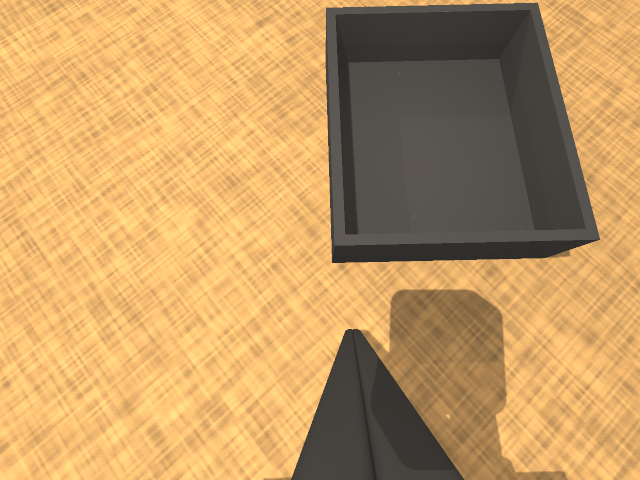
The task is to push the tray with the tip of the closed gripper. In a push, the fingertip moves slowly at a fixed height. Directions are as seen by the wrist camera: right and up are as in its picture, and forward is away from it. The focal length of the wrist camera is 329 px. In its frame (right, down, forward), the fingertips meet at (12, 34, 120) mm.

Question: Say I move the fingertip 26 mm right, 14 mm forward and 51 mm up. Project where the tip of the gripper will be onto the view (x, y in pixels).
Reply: (411, 196)

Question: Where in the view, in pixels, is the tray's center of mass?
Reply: (431, 138)

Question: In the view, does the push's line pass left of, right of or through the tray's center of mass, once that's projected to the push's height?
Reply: Through it

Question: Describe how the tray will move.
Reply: It slides along with almost no turn.
